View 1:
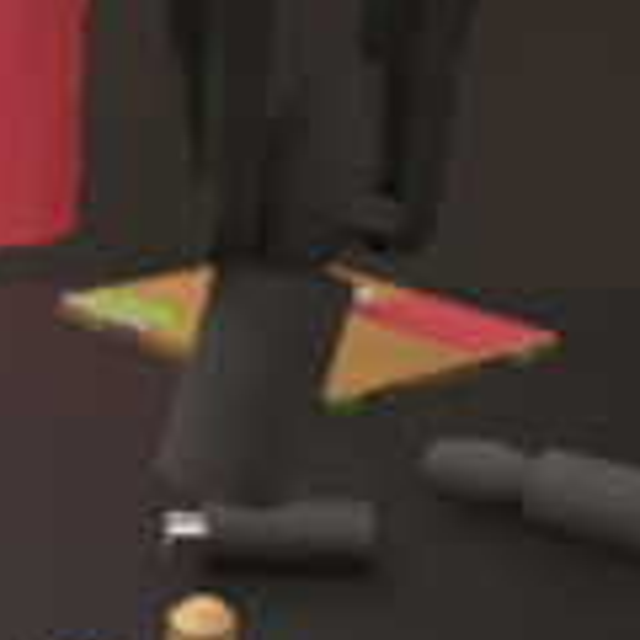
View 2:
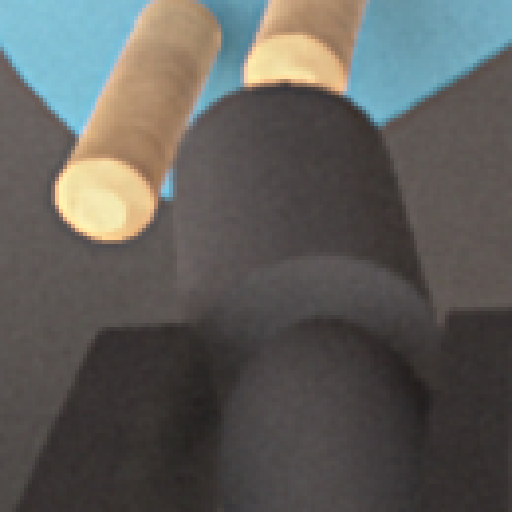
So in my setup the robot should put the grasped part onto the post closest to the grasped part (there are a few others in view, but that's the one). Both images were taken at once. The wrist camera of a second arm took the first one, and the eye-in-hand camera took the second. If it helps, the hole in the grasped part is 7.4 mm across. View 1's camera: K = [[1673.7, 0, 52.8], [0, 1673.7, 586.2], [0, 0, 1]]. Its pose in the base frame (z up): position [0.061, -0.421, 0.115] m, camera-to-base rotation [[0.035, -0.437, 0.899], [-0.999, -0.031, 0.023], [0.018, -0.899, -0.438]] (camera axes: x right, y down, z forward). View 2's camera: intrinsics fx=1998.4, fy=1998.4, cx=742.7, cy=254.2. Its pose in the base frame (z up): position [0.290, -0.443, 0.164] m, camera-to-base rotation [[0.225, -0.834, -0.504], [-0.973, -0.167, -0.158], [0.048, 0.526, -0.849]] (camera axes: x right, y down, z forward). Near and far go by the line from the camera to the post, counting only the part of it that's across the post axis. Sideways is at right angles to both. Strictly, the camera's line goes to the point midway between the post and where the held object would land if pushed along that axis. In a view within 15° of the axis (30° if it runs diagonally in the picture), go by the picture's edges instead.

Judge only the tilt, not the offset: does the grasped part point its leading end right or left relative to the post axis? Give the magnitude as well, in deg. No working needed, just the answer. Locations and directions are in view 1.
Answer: left, 12°

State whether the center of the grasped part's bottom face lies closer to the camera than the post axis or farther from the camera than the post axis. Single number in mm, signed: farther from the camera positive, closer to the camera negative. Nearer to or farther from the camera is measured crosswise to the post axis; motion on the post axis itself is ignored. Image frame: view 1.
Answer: 0.9

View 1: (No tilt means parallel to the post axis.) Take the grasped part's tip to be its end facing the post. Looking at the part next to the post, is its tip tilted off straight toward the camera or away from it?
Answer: Its tip is tilted off toward the camera.
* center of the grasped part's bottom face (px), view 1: x=223, y=484
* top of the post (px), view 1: x=203, y=605
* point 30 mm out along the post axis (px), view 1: x=221, y=334
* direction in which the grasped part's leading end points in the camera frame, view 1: [-0.24, 0.90, 0.37]
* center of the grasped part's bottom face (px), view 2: x=282, y=176
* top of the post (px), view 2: x=292, y=89
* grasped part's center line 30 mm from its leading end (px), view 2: x=330, y=434
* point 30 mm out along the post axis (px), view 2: x=218, y=321
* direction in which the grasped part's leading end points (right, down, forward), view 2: [-0.28, -0.49, 0.83]
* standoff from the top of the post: 13.6 mm
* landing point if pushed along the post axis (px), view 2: x=310, y=82
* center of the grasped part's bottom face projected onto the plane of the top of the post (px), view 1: x=215, y=602

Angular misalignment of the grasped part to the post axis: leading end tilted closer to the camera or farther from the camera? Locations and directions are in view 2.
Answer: farther

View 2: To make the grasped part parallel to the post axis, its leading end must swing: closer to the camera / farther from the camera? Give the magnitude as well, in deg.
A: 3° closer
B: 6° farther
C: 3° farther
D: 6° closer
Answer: D

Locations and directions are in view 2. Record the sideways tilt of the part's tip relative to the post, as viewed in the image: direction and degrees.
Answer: Left, 12°

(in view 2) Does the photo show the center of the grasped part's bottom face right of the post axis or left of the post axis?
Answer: right
